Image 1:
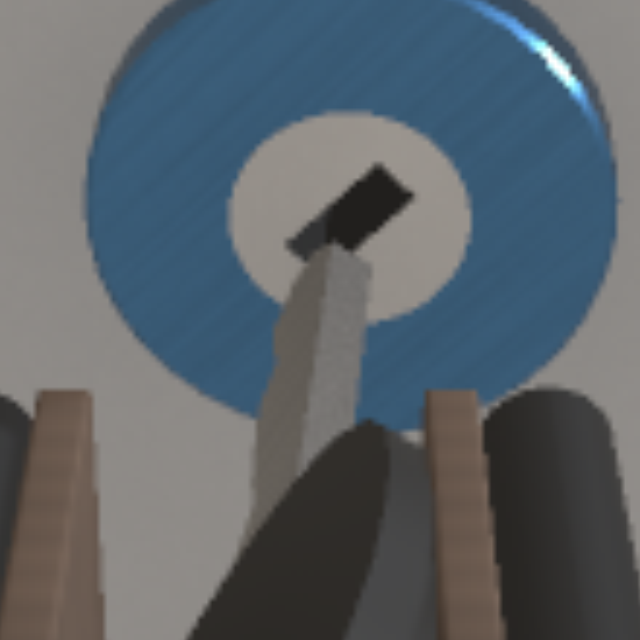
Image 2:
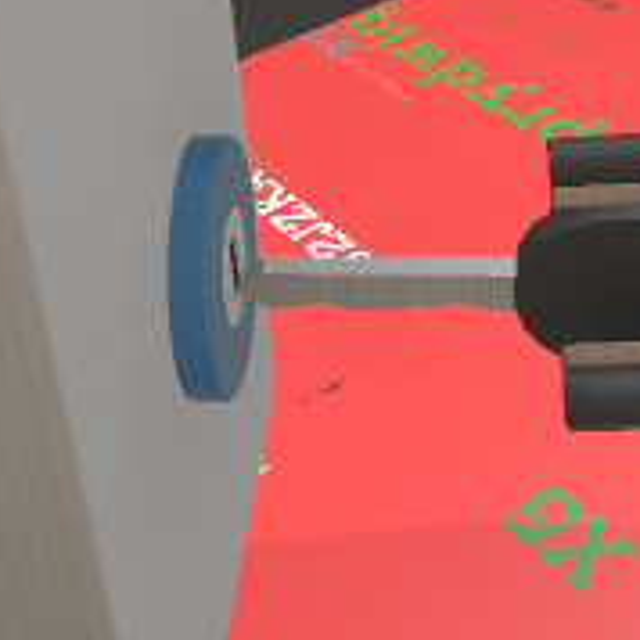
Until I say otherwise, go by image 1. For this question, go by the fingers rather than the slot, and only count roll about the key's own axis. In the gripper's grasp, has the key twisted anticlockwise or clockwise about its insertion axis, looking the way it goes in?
Clockwise
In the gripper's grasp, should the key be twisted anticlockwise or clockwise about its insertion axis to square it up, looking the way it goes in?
Anticlockwise
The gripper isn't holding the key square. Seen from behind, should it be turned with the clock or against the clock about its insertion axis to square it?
It should be turned against the clock.
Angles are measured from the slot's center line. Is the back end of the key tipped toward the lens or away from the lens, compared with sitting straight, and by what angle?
Toward the lens, 6°
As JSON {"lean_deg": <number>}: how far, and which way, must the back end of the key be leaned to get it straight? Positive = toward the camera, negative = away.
{"lean_deg": -6}
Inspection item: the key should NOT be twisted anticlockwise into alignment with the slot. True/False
True
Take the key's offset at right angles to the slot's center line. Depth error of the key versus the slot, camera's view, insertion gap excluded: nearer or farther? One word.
farther
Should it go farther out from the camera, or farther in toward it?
Farther in toward the camera, 3.3 mm.
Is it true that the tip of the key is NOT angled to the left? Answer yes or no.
yes
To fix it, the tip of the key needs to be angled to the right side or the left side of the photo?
It needs to be angled to the left side.
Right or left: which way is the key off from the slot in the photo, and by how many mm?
Left, 1.1 mm
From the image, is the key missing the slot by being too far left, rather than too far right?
Yes
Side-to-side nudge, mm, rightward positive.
1.1 mm
